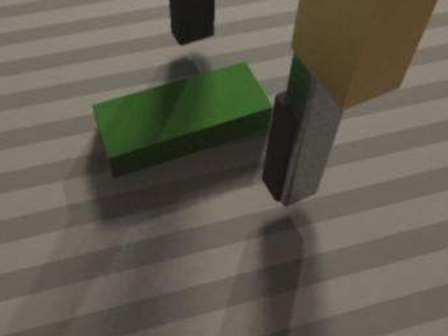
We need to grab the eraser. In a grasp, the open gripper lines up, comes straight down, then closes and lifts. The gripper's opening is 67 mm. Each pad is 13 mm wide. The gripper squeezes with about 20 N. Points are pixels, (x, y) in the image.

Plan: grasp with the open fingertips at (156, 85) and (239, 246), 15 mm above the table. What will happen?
The fingers miss it, and close on air.
